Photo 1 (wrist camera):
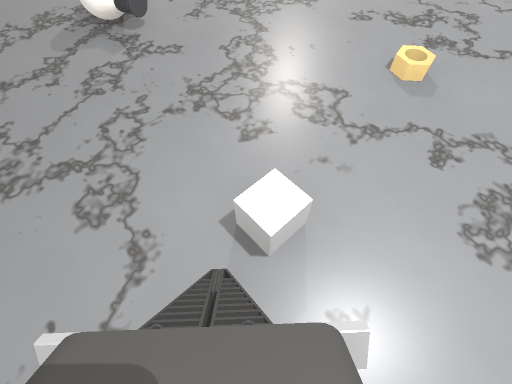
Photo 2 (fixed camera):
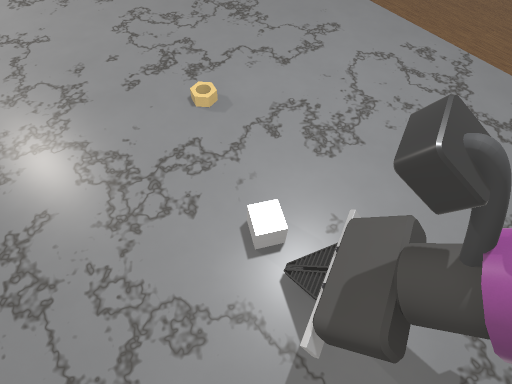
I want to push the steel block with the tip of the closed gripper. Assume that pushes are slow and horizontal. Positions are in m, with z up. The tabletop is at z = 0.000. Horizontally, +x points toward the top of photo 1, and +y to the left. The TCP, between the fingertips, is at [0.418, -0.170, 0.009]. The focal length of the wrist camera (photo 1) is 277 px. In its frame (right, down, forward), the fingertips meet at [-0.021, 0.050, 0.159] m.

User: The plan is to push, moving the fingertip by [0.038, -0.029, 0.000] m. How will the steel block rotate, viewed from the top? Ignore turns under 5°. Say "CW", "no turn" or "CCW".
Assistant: no turn
